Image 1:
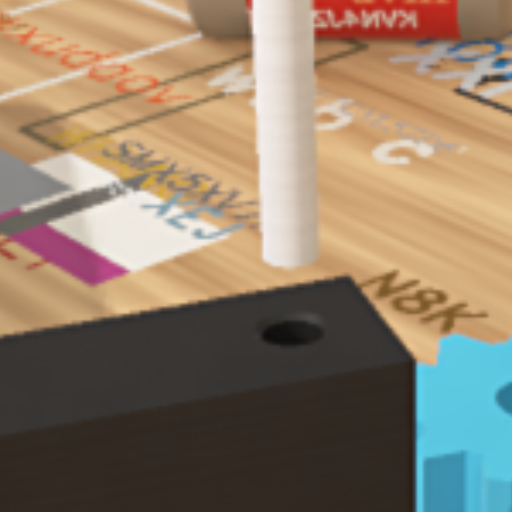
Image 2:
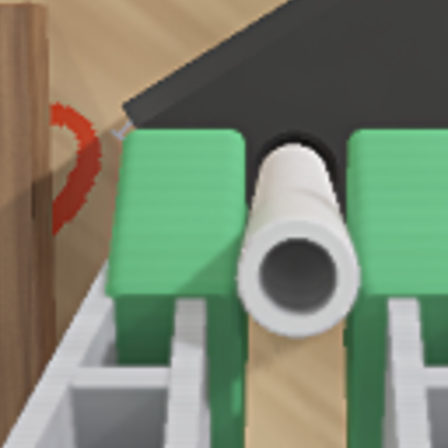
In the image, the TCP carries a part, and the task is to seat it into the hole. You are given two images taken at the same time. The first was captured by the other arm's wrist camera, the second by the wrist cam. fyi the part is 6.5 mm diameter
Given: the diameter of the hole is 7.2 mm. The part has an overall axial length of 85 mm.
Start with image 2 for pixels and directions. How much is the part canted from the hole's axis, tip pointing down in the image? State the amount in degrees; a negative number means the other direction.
0.0
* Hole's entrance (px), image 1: (292, 328)
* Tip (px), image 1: (291, 255)
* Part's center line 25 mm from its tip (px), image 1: (283, 44)
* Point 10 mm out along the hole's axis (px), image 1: (289, 250)
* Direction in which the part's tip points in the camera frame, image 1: [0.08, 0.84, 0.53]
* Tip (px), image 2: (293, 178)
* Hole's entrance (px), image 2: (295, 174)
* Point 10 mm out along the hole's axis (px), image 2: (295, 180)
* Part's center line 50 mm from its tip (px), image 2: (295, 222)
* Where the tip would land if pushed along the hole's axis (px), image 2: (292, 172)
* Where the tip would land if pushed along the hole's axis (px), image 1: (293, 329)
